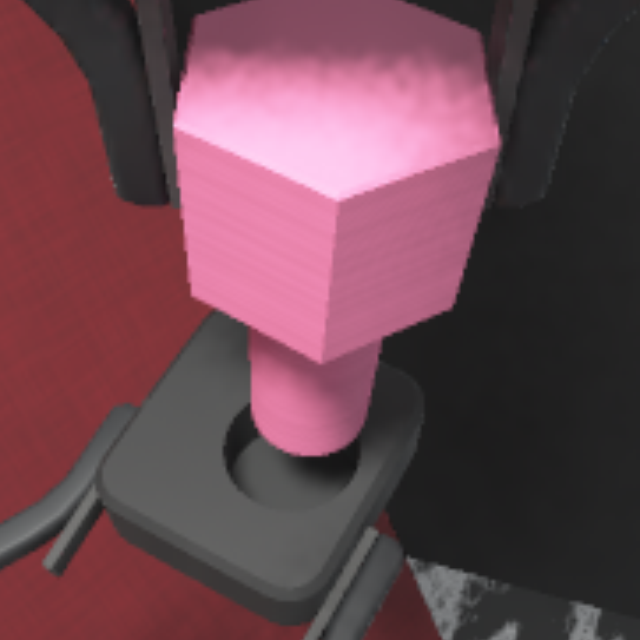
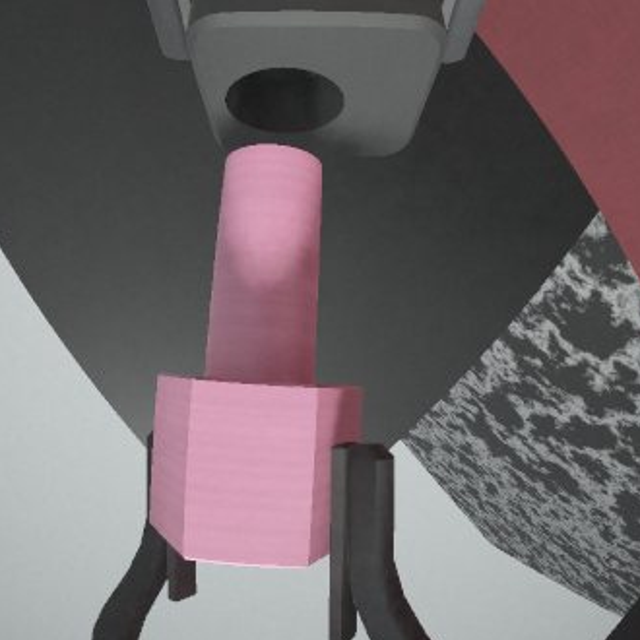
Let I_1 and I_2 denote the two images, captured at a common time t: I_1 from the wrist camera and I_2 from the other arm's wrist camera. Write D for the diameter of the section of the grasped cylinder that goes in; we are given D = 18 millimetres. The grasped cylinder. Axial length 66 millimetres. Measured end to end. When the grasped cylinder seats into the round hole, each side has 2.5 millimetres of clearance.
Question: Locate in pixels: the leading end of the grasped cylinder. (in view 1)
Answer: (309, 404)

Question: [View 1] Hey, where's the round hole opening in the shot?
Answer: (291, 448)

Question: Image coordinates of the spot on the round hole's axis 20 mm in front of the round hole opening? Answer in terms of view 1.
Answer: (289, 386)

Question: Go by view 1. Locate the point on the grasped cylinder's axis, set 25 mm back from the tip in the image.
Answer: (317, 310)

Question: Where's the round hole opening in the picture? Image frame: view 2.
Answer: (284, 103)

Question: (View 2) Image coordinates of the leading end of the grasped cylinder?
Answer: (273, 167)

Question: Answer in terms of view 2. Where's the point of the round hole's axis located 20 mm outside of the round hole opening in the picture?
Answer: (282, 199)

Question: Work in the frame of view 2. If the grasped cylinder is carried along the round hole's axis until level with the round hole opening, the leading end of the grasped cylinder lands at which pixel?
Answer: (275, 110)

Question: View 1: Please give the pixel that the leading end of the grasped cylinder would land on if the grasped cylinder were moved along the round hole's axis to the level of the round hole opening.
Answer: (309, 441)

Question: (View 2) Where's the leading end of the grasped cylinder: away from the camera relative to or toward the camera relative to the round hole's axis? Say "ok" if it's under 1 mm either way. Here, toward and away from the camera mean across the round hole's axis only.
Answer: Away

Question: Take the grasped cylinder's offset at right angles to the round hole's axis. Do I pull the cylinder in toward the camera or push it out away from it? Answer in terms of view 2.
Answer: Pull it in toward the camera, 2.7 mm.

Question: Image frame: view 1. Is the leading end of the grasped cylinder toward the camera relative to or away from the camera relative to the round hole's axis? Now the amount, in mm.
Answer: 1.3 mm away

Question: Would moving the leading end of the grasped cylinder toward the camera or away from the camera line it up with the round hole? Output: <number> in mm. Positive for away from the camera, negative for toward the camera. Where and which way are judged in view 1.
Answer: -1.3
